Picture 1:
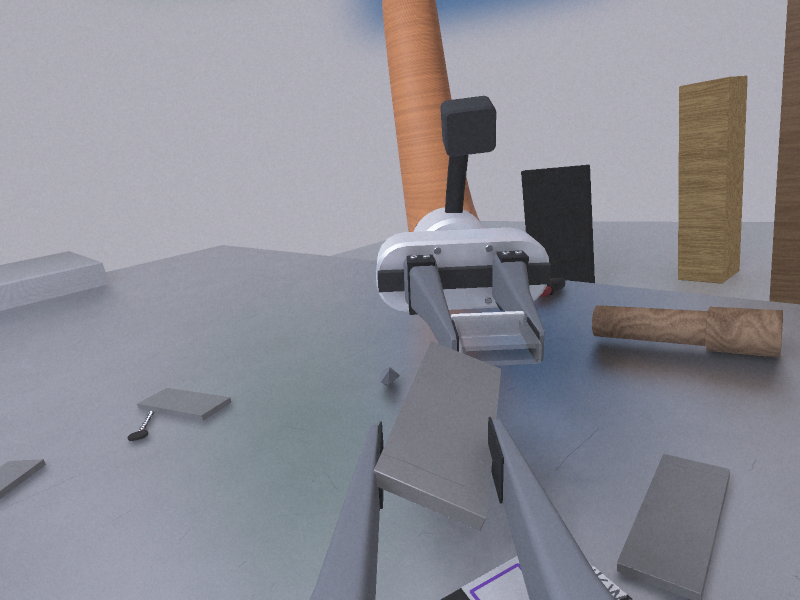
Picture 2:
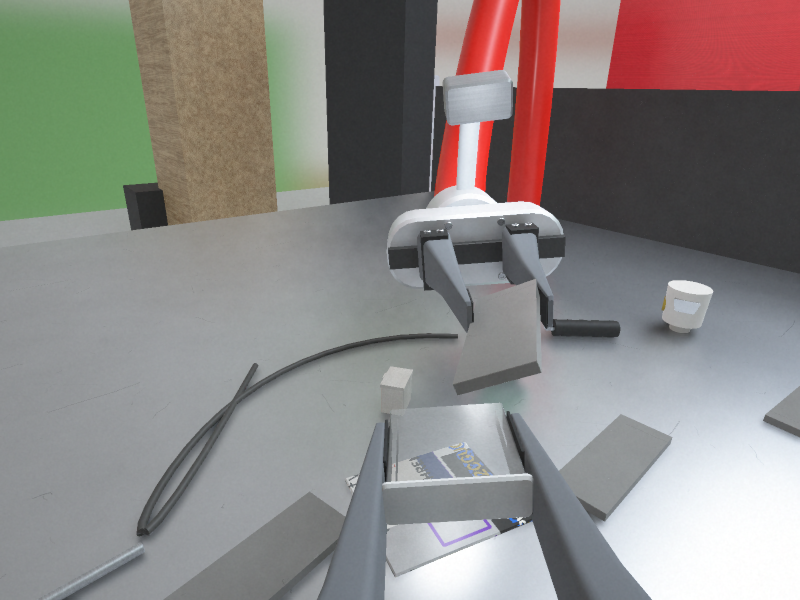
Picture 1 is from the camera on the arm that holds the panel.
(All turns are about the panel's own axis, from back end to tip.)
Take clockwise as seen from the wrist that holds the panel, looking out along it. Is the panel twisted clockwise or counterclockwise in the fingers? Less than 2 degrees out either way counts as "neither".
clockwise

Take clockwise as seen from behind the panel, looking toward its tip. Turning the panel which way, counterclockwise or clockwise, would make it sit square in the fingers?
counterclockwise

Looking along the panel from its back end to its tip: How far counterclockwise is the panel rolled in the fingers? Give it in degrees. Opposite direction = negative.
-21

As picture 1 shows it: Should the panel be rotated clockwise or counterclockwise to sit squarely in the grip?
counterclockwise
